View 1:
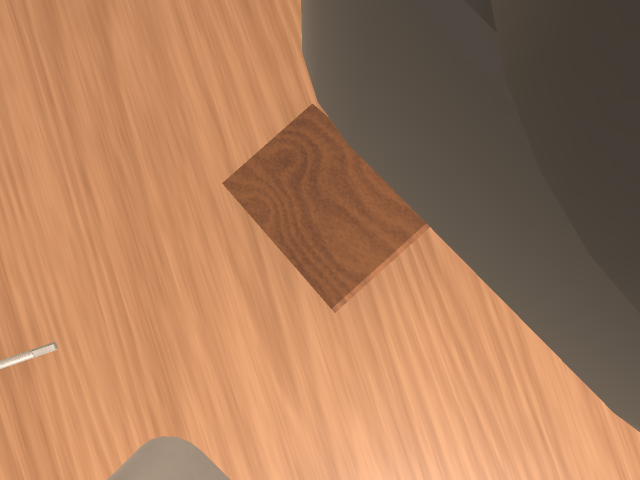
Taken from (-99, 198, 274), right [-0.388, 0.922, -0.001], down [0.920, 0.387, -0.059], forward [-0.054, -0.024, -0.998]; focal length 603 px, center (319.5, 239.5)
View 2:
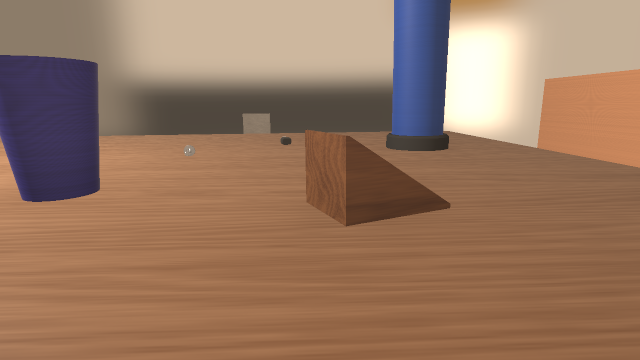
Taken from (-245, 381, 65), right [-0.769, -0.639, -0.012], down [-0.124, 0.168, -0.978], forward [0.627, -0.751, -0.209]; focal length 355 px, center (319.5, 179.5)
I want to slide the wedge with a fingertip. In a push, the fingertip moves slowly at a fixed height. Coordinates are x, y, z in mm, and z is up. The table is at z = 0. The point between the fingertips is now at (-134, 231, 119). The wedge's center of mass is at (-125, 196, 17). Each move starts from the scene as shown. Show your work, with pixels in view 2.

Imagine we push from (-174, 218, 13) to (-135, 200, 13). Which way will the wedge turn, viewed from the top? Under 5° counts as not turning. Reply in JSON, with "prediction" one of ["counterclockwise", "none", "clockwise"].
Center of mass: (361, 181)
Path: (420, 209) to (372, 190)
Looking along the push, its line passes 1 mm right of the center of mass.
That leaves almost no lever to turn it.
Answer: {"prediction": "none"}

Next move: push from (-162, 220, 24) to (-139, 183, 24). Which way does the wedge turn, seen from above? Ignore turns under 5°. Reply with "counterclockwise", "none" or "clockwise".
Center of mass: (361, 181)
Path: (396, 184) to (392, 169)
Looking along the push, its line passes 19 mm right of the center of mass.
Pushing on the right turns it counterclockwise.
Answer: counterclockwise

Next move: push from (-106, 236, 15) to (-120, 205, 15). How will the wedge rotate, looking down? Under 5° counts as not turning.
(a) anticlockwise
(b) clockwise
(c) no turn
Center of mass: (361, 181)
Path: (294, 191) to (347, 185)
The line of the push goes through the center of mass.
That leaves almost no lever to turn it.
Answer: c

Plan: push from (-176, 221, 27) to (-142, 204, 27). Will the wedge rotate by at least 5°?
Center of mass: (361, 181)
Path: (423, 184) to (378, 171)
The line of the push goes through the center of mass.
That leaves almost no lever to turn it.
Answer: No.
